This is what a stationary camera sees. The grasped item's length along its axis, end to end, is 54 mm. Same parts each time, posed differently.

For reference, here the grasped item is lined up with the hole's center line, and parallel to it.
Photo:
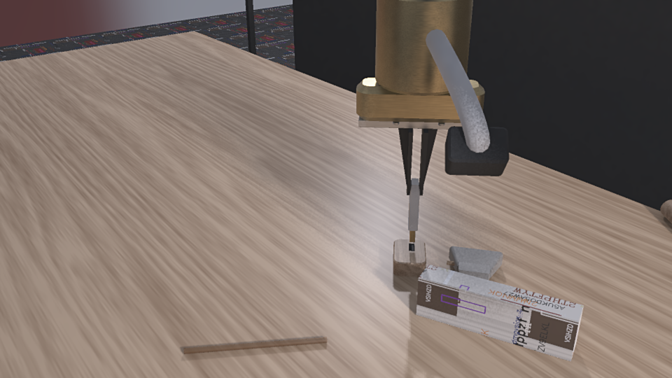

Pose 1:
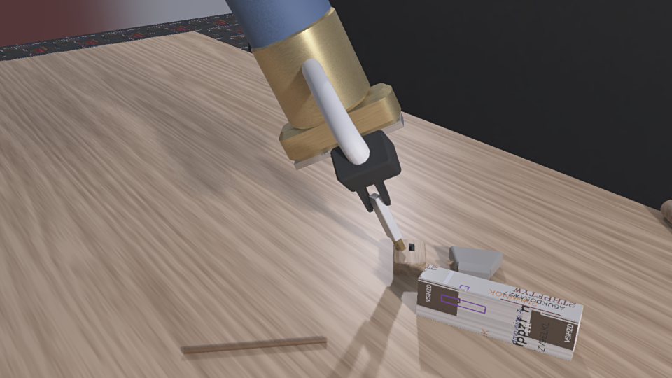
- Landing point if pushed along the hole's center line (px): (400, 250)
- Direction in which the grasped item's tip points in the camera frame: [0.43, 0.82, 0.37]

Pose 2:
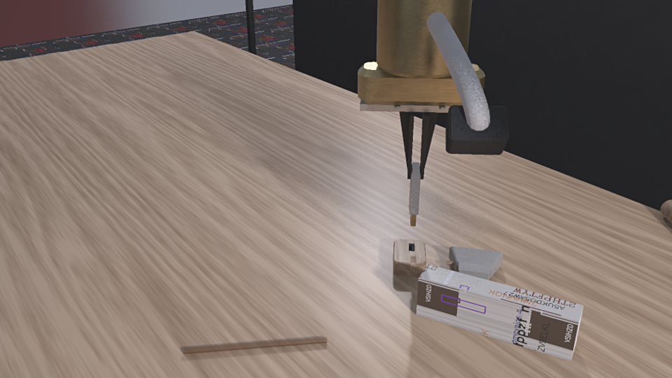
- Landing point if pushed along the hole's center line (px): (412, 241)
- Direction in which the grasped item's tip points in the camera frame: [0.01, 0.89, 0.45]

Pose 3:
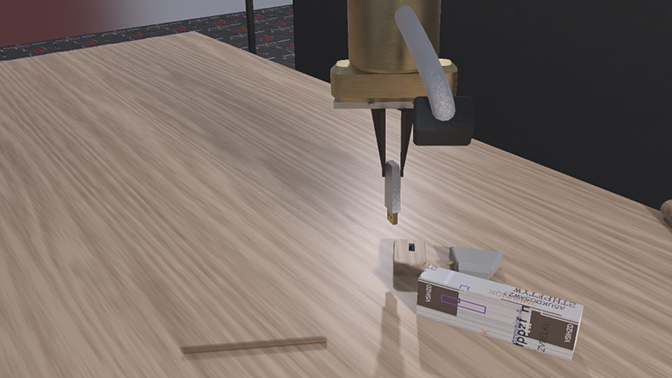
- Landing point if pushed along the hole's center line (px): (391, 243)
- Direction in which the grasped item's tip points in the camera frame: [0.03, 0.90, 0.43]

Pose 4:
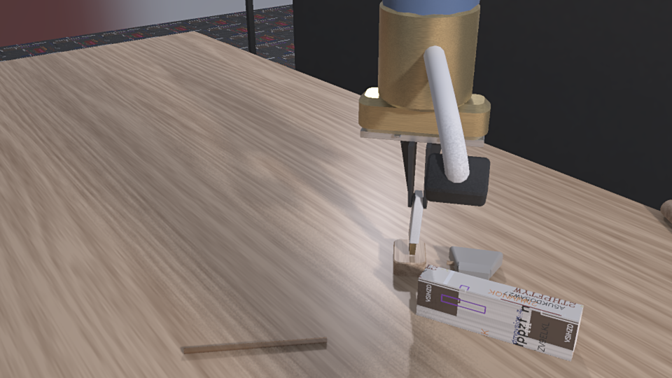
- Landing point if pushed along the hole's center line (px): (411, 255)
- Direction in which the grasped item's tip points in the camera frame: [-0.05, 0.89, 0.45]

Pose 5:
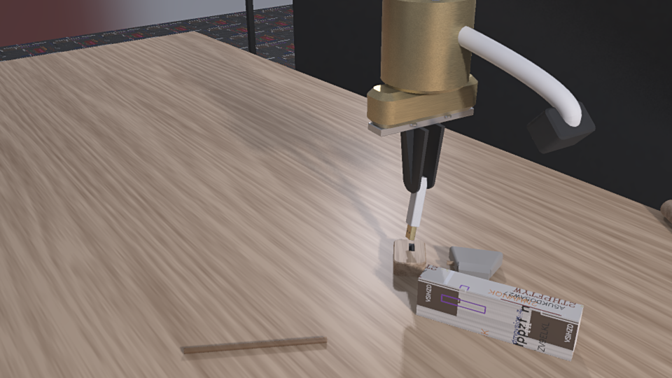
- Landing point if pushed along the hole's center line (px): (409, 246)
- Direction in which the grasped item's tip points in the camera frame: [-0.16, 0.98, 0.14]

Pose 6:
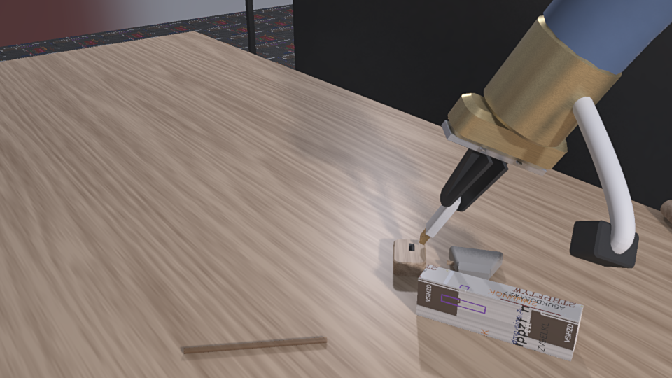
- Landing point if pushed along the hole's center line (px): (421, 245)
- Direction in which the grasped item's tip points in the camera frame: [-0.46, 0.69, 0.55]

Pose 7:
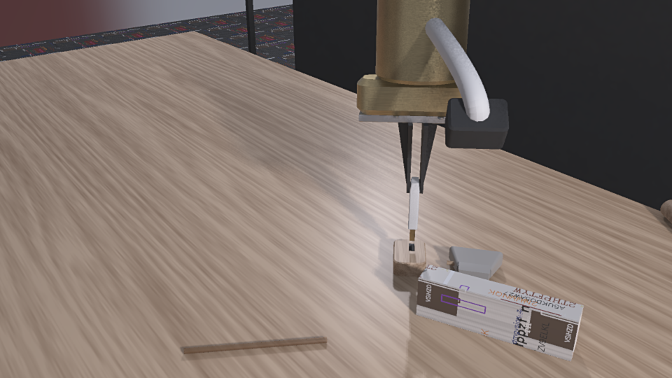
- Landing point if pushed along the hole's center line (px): (411, 247)
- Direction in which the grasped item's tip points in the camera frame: [0.01, 0.89, 0.45]
